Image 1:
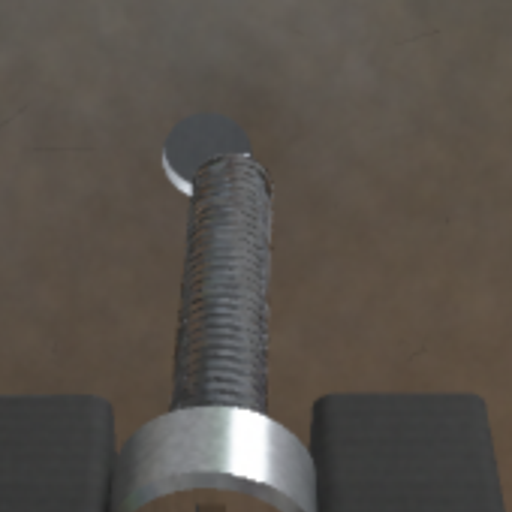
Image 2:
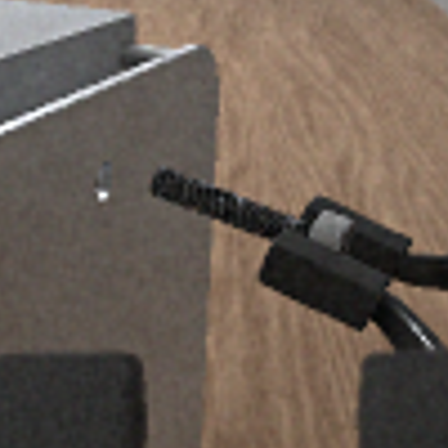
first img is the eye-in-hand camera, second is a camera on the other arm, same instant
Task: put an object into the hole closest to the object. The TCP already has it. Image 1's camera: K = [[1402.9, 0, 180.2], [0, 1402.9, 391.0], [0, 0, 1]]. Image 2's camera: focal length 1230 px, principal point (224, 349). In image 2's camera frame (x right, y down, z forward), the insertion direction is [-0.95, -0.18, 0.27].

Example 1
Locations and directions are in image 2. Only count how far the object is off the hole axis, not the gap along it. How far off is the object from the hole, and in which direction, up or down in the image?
1.5 mm up
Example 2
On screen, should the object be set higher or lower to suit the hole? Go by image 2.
lower
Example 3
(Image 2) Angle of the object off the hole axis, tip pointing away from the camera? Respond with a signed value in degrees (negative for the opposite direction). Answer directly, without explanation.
-1.9
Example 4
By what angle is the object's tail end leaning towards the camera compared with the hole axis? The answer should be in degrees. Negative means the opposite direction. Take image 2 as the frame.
-1.9
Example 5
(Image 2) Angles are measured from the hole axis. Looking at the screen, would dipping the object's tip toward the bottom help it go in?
Yes
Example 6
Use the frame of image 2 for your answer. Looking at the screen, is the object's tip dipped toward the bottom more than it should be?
No
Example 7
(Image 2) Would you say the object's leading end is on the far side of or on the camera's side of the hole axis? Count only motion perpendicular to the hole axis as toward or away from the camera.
far side
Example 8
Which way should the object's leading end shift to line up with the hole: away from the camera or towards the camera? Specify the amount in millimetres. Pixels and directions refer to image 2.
1.5 mm towards
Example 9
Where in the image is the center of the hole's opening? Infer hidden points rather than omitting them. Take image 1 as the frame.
(207, 156)
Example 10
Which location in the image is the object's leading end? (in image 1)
(231, 185)
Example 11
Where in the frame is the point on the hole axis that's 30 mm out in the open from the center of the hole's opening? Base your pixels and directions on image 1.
(201, 326)
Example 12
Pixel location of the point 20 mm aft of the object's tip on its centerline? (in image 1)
(221, 363)
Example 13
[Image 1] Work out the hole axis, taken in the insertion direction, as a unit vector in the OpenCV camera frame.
[0.03, -0.48, 0.87]
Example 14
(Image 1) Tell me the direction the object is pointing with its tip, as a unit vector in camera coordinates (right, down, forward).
[0.06, -0.66, 0.75]
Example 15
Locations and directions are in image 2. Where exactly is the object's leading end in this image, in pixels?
(156, 179)
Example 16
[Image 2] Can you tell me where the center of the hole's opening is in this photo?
(105, 180)
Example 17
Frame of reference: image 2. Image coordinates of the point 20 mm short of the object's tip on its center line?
(258, 219)
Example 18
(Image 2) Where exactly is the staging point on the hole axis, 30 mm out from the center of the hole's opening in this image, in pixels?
(265, 204)
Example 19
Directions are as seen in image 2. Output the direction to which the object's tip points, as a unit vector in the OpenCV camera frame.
[-0.90, -0.38, 0.21]
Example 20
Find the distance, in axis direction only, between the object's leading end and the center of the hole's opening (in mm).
9.0
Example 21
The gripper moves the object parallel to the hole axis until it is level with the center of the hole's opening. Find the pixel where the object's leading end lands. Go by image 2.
(109, 172)
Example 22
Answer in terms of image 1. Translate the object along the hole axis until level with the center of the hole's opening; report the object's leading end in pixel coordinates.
(231, 144)
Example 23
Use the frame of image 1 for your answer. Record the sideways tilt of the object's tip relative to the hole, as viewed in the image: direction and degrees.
Right, 1.7°
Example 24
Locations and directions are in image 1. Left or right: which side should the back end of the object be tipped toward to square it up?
Right
